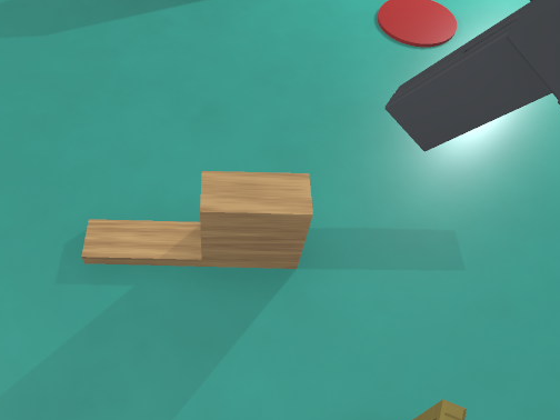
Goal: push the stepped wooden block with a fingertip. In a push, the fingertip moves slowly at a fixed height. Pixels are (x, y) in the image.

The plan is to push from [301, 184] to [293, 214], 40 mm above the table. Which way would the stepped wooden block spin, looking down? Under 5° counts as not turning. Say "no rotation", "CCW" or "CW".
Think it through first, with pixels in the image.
In the image, it goes mostly down.
The center of mass is at [235, 225]. Projected to the push's height, it's at [235, 220].
The push's line passes right of the center of mass.
Pushing down, right of the center of mass, turns it clockwise.
Answer: CW
